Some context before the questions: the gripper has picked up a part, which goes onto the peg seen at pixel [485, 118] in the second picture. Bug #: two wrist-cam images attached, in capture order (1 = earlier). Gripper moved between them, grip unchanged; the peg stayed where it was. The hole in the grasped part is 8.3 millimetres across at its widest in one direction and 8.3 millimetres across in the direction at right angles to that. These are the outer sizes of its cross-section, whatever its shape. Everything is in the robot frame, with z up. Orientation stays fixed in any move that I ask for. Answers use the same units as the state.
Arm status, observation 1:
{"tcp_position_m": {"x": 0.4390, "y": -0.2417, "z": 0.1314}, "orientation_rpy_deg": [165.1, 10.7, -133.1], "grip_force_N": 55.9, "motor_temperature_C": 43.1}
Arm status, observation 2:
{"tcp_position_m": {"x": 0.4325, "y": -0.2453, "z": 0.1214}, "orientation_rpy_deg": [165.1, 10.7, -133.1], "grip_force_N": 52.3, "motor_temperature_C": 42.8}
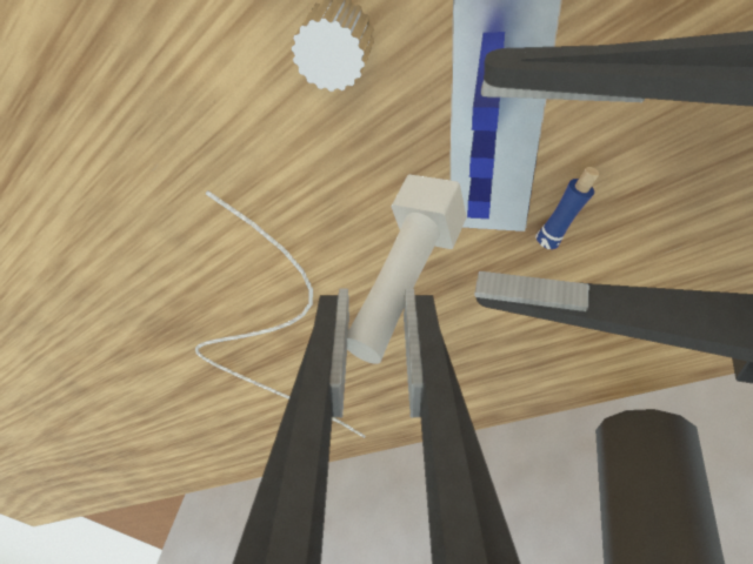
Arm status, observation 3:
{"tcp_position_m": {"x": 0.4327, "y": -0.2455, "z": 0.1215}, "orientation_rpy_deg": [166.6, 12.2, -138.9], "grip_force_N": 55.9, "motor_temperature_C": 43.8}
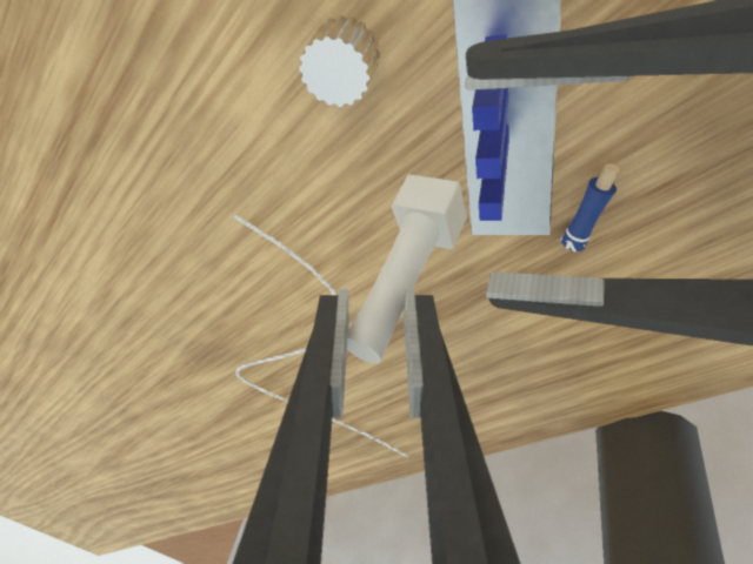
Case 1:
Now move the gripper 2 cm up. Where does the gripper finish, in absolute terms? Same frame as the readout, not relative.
{"x": 0.4327, "y": -0.2455, "z": 0.1415}
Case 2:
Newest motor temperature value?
43.8 C
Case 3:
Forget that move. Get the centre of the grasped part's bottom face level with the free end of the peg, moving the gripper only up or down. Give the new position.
{"x": 0.4327, "y": -0.2455, "z": 0.0894}
